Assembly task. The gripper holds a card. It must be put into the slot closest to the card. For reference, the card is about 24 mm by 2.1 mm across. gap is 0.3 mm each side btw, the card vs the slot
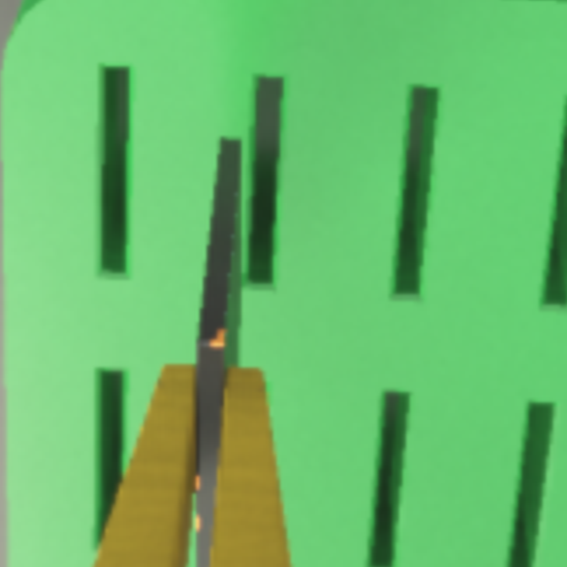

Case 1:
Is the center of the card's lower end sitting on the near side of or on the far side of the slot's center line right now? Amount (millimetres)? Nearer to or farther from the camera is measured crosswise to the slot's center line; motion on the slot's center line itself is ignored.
Far side, 2 mm
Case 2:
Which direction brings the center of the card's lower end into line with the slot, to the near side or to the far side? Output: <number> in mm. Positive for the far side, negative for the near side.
-2
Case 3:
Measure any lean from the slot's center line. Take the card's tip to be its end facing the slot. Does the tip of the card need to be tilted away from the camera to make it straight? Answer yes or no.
no
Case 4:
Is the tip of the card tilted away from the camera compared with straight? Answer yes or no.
yes
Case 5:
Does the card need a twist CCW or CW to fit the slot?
It needs a 2° twist CW.
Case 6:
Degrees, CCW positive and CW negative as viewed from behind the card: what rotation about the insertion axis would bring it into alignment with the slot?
-2°
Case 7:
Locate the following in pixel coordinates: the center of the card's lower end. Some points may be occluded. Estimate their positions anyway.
(230, 248)
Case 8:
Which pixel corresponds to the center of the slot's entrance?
(264, 185)
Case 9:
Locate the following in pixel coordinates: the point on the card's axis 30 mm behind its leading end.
(211, 458)
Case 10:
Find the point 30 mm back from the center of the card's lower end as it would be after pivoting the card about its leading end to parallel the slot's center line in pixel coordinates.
(209, 482)
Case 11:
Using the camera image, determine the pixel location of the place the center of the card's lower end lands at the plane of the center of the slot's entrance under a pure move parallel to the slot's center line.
(234, 201)
